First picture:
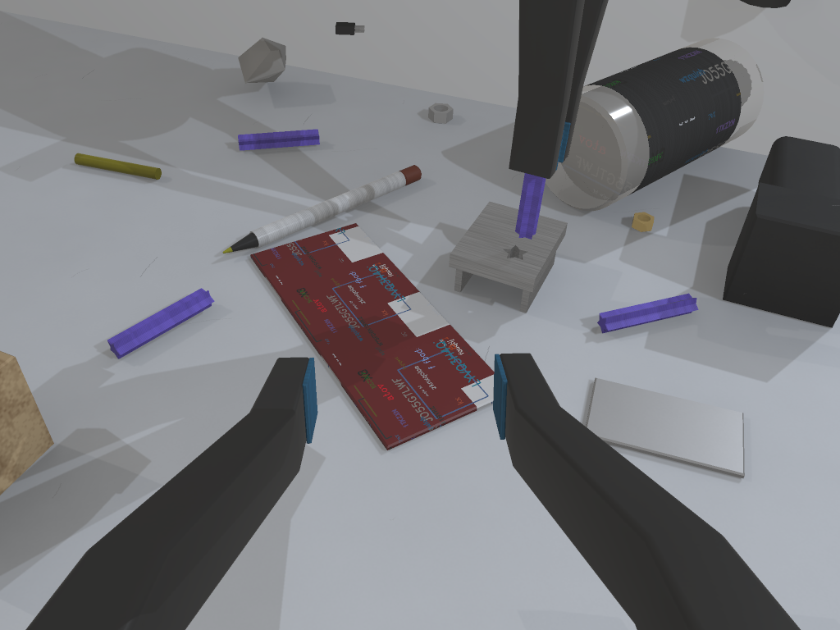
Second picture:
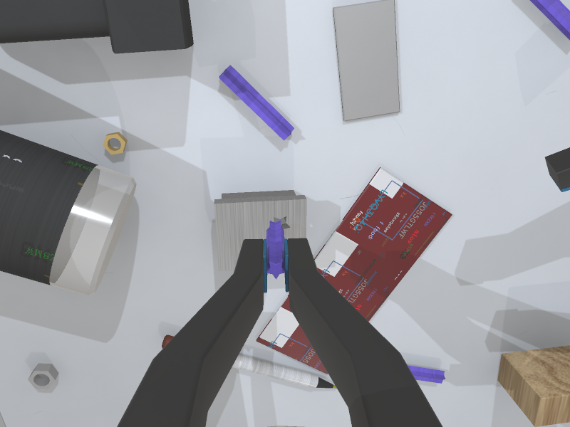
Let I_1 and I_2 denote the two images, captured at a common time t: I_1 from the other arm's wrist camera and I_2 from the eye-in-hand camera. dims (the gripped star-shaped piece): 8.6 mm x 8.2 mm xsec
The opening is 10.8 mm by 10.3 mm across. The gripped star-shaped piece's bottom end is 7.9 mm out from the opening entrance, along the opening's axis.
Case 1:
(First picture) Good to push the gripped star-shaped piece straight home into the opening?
No. Swing the gripped star-shaped piece's tail end 6 deg closer to the camera, pivoting on its leading end. Shift the gripped star-shaped piece 3.0 mm left and 2.6 mm closer to the camera. Then slide it straight in.
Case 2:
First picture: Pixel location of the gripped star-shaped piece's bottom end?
(525, 234)
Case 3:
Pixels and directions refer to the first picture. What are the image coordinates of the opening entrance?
(515, 252)
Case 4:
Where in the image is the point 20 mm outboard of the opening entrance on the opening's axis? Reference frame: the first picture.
(521, 212)
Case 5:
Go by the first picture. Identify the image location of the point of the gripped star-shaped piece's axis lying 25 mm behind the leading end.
(534, 179)
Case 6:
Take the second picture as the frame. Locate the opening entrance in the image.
(280, 224)
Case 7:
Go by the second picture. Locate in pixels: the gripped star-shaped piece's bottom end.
(275, 227)
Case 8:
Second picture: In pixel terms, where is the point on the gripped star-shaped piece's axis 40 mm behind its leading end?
(275, 265)
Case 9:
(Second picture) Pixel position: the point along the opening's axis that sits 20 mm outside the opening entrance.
(285, 241)
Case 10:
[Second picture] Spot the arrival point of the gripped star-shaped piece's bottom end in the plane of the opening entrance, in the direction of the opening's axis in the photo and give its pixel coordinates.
(273, 221)
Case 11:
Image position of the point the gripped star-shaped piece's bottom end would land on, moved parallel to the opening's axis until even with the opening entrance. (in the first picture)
(522, 250)
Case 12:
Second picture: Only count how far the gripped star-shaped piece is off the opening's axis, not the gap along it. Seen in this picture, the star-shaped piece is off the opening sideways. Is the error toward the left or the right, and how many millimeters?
Toward the left, 2.6 mm
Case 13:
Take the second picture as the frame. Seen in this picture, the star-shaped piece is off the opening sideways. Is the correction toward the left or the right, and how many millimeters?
Toward the right, 2.6 mm
